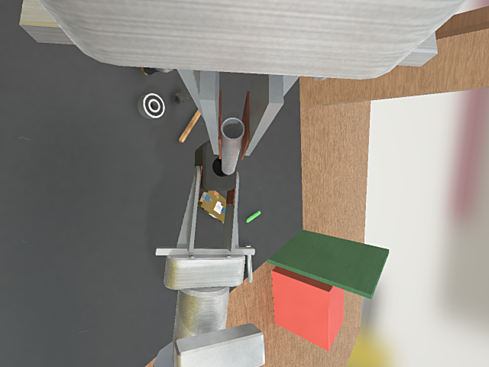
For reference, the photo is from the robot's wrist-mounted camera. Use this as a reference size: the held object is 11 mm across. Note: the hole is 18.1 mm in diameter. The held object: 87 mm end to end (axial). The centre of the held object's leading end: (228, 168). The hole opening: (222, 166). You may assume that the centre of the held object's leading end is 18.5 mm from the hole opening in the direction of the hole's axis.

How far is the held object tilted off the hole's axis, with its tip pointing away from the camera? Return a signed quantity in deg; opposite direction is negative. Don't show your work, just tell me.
14
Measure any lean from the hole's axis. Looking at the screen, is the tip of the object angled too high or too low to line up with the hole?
Too low
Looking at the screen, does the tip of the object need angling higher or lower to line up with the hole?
Higher
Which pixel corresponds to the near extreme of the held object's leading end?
(222, 169)
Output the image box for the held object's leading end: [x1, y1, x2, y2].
[221, 161, 235, 174]
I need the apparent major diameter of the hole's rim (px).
20
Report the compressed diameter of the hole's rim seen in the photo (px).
19
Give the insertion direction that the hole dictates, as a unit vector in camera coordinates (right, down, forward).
[-0.37, 0.01, 0.93]
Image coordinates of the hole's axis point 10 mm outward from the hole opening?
(225, 165)
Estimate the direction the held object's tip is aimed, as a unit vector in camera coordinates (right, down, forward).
[-0.09, 0.15, 0.99]
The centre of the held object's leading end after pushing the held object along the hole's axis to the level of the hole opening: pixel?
(222, 169)
